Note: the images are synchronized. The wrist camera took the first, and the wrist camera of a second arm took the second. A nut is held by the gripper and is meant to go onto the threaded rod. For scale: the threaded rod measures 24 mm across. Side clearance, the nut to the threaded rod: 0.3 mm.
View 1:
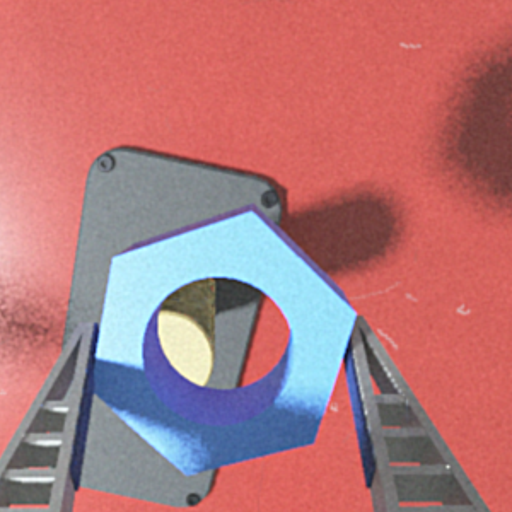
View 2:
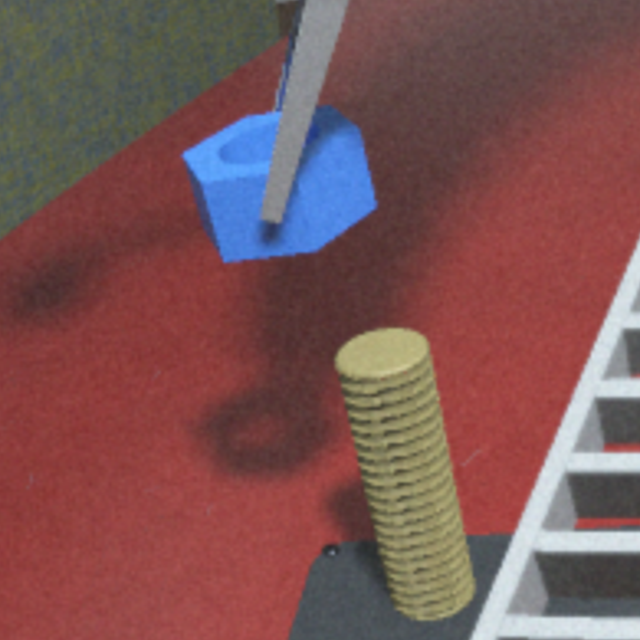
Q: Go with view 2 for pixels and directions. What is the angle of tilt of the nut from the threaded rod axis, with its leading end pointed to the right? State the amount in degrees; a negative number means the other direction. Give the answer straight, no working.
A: 2.9

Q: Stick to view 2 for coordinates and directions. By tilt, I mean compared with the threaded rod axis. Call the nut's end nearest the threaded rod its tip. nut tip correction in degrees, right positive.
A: -2.9

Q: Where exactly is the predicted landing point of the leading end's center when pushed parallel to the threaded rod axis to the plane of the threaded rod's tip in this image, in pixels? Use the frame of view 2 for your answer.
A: (313, 337)

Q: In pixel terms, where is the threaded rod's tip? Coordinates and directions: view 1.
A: (165, 360)

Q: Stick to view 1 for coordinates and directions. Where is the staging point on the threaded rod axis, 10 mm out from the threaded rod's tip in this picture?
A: (162, 373)

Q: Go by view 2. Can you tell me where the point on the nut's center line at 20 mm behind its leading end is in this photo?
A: (269, 143)

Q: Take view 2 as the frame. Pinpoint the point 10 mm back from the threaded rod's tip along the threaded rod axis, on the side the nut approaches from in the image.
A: (374, 313)

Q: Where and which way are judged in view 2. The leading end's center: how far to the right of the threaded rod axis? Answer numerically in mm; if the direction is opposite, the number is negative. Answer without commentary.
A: -15.9

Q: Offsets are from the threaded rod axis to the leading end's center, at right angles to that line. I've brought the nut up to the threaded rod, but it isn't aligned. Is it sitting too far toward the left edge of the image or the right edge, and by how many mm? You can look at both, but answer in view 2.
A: The left edge, 15.9 mm

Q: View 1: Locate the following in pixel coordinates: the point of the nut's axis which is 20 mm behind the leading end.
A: (217, 353)

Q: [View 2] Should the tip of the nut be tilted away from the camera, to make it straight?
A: No

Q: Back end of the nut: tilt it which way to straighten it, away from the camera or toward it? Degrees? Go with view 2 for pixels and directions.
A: Away from the camera, 3.4°

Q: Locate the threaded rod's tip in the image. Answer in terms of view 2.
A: (381, 349)

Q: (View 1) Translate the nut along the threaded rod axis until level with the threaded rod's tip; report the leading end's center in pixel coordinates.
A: (222, 288)

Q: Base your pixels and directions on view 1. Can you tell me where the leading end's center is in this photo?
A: (223, 326)

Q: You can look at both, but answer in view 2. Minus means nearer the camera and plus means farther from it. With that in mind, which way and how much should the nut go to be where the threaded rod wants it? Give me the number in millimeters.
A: -14.4 mm

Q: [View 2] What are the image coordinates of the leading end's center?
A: (288, 219)

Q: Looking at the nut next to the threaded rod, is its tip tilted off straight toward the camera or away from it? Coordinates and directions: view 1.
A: Its tip is tilted off away from the camera.

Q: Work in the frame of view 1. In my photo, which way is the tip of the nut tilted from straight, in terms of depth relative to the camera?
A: Away from the camera
